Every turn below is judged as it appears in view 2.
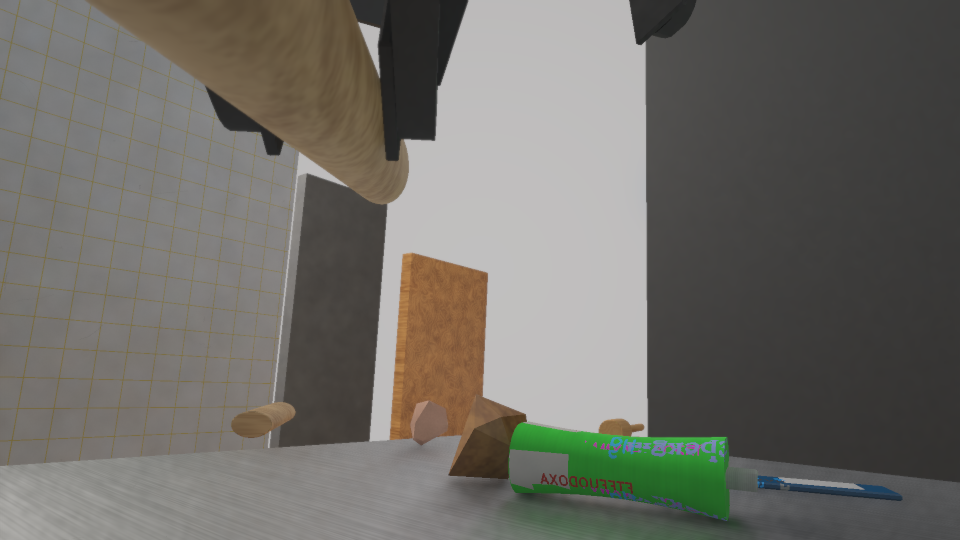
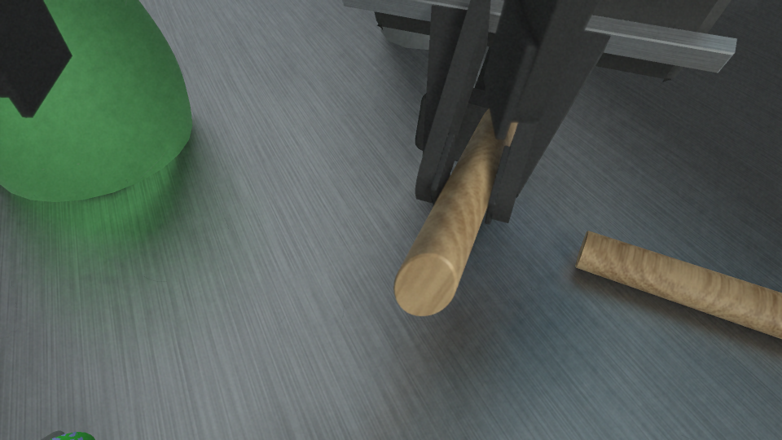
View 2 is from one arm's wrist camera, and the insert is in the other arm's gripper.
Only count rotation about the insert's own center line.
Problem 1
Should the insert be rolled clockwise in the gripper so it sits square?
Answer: No
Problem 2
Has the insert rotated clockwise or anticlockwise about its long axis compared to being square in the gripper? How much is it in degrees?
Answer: 17° clockwise
